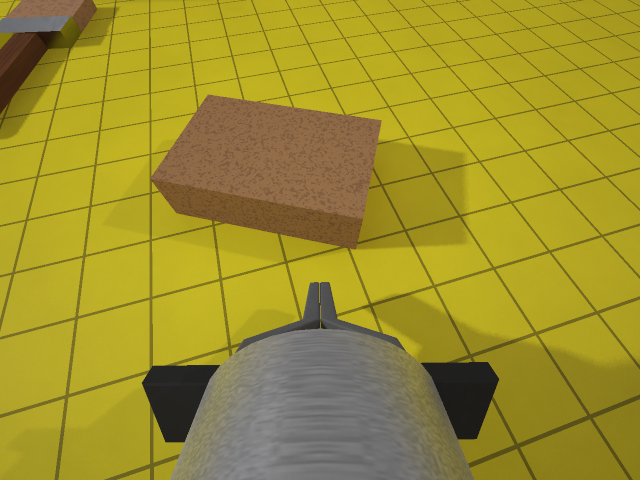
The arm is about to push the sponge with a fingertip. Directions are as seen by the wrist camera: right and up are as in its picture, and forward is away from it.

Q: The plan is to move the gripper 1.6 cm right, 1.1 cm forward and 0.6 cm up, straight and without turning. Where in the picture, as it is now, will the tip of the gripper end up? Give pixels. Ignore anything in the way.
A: (353, 275)

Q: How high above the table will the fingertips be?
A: 0.9 cm

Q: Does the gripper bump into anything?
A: No

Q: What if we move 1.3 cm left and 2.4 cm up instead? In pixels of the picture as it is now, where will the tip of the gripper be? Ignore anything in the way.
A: (289, 235)
